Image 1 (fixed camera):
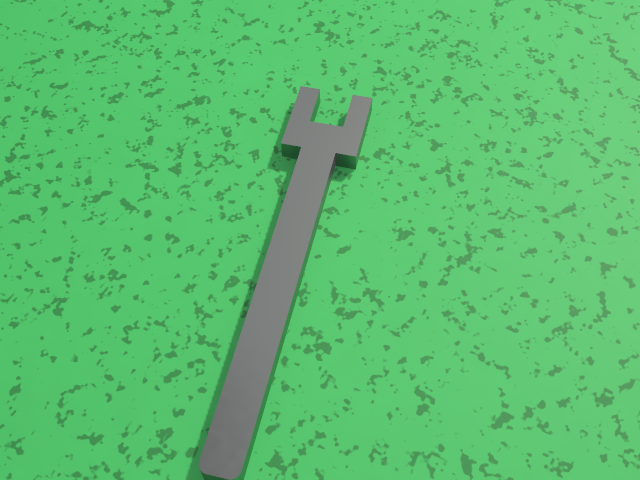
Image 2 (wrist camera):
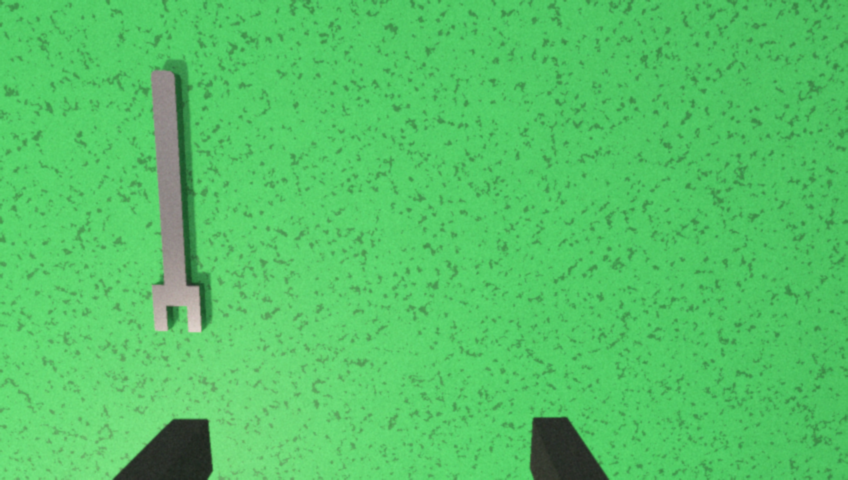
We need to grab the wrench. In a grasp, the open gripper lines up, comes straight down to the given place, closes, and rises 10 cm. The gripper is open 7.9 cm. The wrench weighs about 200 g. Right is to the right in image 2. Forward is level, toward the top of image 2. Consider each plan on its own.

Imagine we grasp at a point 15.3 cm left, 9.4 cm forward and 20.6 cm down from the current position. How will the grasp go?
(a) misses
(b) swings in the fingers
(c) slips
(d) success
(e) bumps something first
d

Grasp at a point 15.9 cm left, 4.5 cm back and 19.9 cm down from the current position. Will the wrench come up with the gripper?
No.

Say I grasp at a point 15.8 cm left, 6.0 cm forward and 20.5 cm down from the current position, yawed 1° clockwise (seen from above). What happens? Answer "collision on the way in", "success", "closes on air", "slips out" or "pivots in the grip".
success

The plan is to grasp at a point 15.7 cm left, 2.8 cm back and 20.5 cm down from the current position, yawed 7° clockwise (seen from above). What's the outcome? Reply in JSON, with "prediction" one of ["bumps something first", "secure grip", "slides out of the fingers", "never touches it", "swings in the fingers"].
{"prediction": "secure grip"}

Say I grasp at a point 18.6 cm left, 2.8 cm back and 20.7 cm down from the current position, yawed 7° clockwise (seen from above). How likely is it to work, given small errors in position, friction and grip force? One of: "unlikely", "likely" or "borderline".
unlikely

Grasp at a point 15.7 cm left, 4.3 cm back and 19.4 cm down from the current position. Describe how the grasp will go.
The fingers miss it, and close on air.

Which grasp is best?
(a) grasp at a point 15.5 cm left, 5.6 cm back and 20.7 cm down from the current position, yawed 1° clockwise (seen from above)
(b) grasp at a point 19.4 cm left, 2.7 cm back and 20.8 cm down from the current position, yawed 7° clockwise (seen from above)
(a)
